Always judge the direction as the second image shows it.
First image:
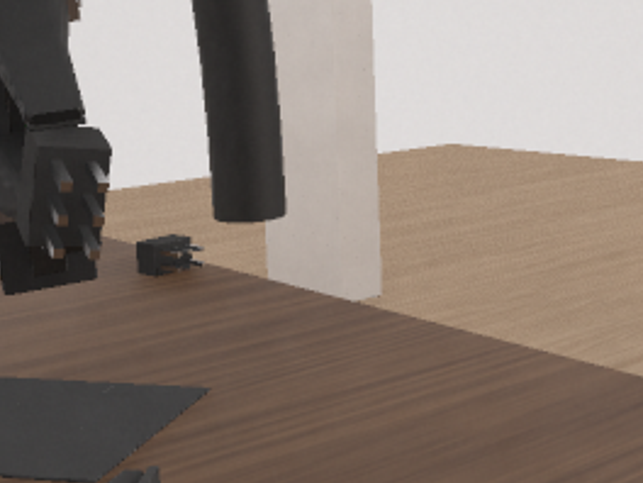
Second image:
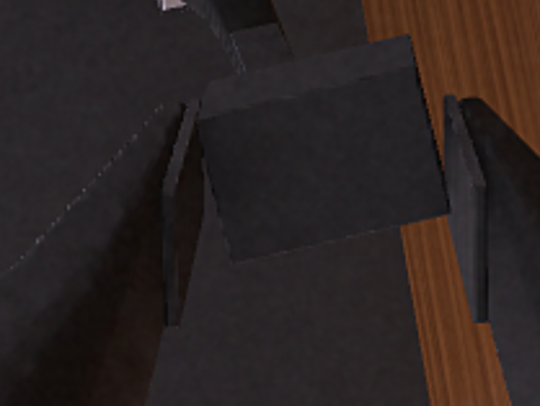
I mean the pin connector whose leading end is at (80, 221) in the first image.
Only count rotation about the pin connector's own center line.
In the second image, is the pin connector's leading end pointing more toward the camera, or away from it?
Away

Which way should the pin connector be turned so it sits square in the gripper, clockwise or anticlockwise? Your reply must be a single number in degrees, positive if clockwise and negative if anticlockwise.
13

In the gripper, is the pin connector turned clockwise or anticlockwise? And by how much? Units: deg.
13° anticlockwise
